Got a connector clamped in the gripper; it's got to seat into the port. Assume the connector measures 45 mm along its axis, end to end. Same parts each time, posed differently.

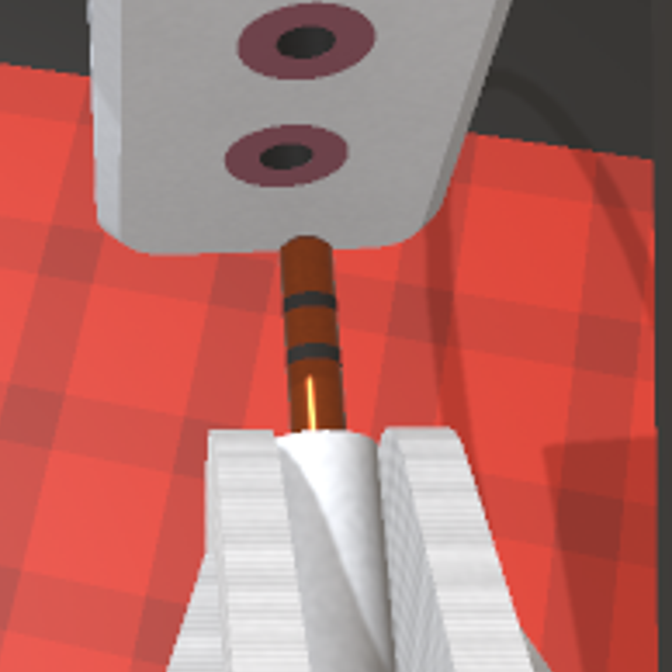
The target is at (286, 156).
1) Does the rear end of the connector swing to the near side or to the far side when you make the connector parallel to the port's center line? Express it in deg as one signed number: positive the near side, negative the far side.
2
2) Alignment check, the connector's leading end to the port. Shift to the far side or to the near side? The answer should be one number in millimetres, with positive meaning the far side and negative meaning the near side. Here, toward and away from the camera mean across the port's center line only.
3.7
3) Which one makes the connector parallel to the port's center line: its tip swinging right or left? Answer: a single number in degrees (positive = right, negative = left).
-2

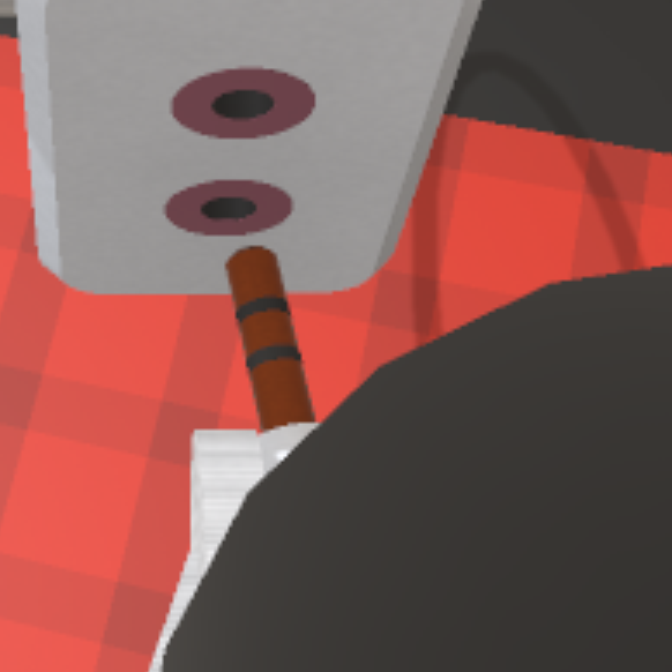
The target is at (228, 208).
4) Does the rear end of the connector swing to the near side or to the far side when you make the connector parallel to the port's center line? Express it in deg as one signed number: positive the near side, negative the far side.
-6
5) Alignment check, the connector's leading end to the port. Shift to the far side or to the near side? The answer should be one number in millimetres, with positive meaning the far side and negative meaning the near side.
0.1
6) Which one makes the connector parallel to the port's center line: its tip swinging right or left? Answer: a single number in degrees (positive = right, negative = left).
8

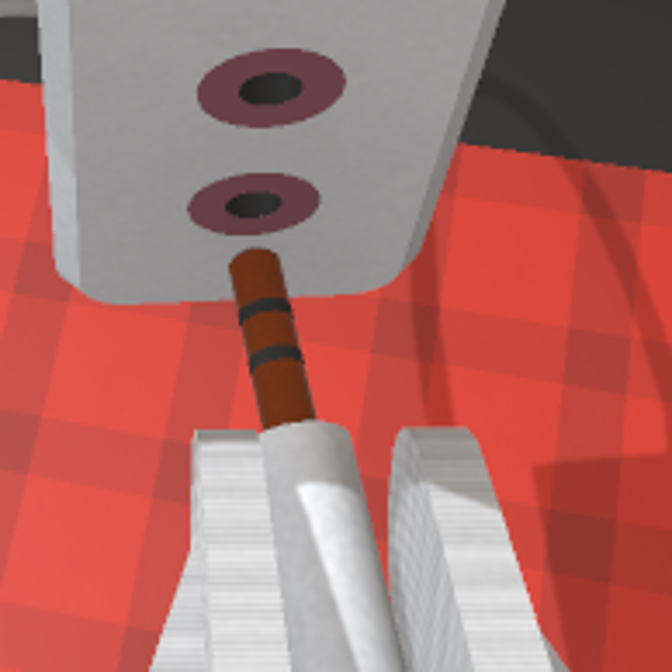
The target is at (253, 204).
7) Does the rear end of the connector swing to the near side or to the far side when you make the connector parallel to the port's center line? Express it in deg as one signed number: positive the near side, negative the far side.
-5
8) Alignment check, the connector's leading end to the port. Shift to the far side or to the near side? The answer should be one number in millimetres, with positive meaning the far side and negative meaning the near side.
-3.3
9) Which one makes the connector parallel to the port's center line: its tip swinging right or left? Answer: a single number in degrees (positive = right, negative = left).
6

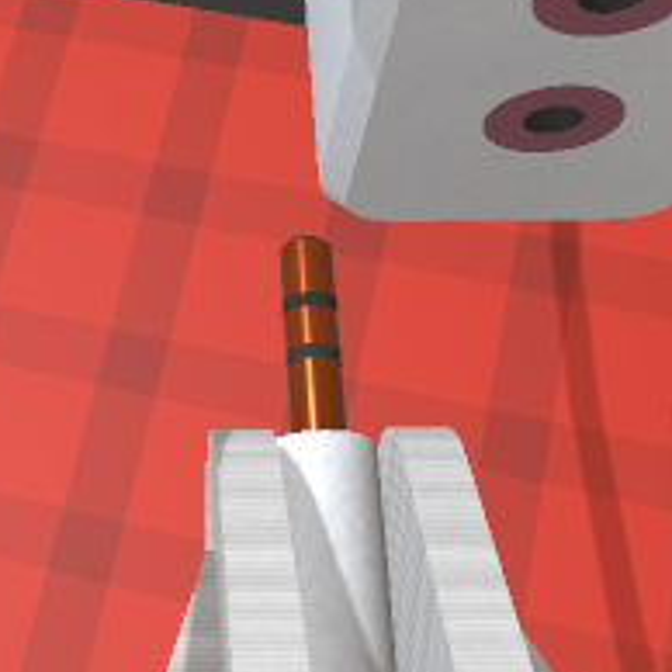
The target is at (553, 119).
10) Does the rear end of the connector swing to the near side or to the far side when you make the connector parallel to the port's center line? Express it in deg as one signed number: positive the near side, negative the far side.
0
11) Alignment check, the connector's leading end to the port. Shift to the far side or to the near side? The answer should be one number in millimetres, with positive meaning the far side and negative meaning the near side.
-4.7
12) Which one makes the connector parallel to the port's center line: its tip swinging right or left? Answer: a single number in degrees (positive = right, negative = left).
0

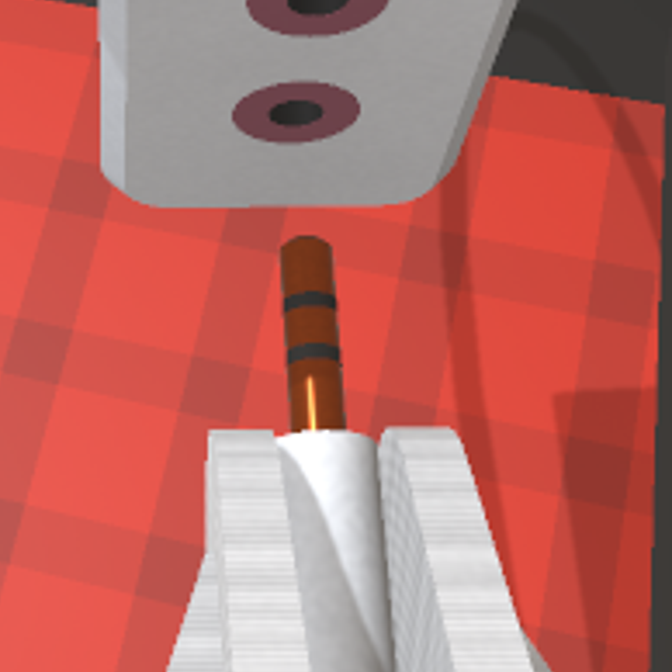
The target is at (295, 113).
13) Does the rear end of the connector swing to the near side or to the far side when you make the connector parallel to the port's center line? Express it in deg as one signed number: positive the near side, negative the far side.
0
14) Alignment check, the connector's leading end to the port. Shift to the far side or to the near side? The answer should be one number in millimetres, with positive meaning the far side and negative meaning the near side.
0.0
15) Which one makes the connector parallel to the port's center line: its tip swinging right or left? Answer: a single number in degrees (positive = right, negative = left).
0

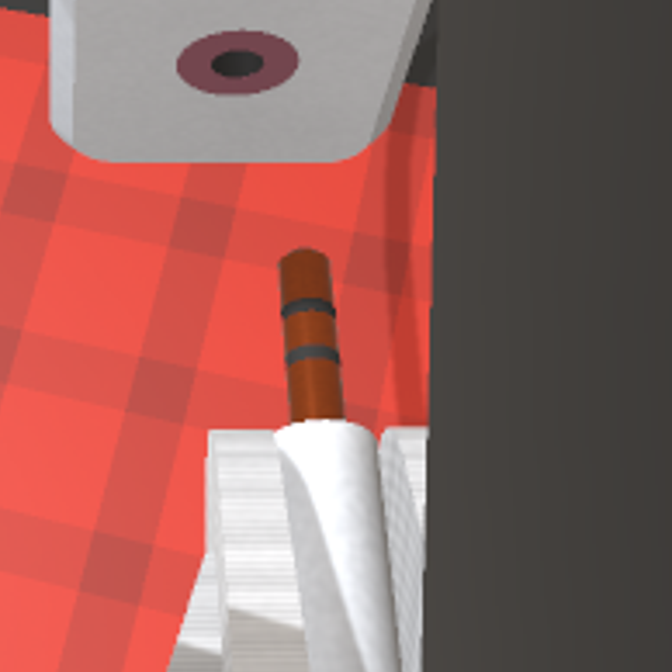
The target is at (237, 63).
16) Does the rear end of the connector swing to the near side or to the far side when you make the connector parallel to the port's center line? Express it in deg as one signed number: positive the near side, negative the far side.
-7
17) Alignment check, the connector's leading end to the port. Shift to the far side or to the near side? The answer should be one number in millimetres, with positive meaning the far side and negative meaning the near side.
-0.6
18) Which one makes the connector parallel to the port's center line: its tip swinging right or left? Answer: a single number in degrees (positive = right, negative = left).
1

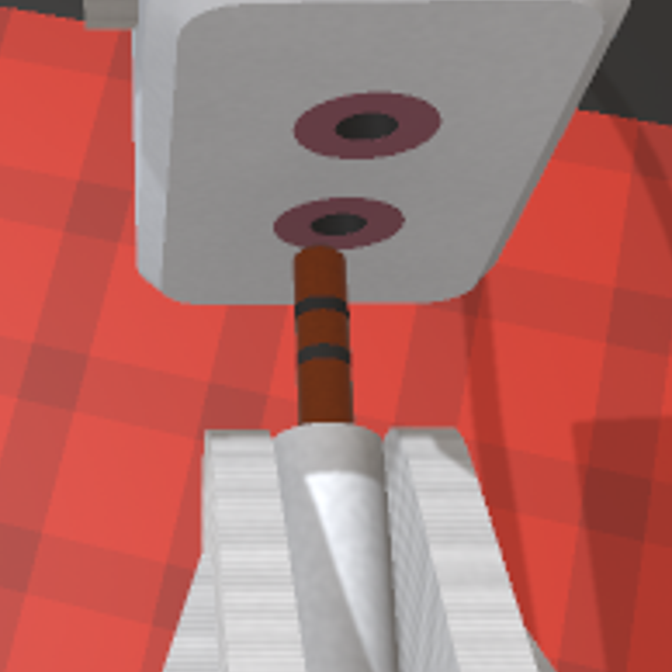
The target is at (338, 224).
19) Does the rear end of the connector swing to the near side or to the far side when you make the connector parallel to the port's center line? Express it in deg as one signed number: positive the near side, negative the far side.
-8
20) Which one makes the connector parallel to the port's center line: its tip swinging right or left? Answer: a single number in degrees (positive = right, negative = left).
-1

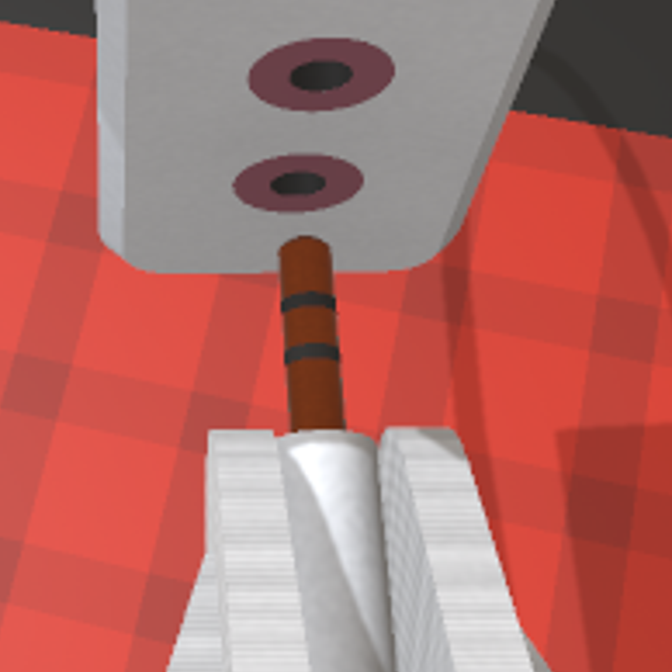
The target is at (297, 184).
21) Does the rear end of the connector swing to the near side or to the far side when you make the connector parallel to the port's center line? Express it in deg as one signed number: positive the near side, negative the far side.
0
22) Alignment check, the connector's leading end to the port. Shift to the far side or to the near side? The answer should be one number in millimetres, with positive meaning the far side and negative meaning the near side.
0.1
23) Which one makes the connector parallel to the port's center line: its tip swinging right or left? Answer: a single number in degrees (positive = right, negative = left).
0
